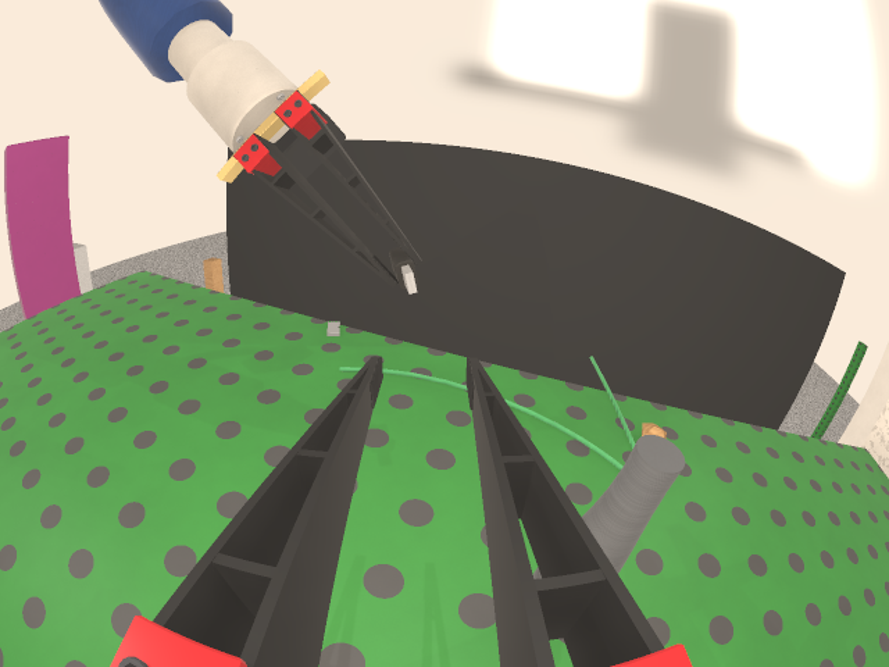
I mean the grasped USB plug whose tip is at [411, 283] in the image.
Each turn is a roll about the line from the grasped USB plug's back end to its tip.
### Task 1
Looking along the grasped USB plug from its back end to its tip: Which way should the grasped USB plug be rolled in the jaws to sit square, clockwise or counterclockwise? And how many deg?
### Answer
clockwise, 29 degrees

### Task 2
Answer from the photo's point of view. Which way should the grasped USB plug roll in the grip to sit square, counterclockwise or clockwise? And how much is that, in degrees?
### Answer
counterclockwise, 29 degrees

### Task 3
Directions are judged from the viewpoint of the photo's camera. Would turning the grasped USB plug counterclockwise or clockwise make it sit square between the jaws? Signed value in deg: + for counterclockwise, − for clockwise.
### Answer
+29
